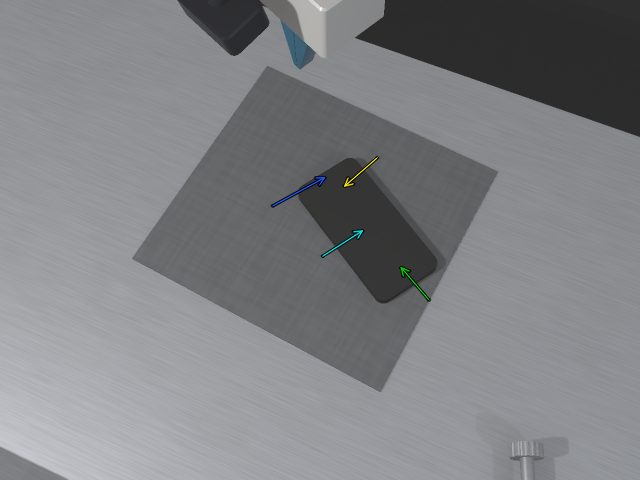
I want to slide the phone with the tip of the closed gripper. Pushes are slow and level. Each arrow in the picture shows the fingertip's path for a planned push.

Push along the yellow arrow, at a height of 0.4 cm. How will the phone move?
It slides, and turns counterclockwise by about 20° (seen from above).

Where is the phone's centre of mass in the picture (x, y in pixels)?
(366, 228)
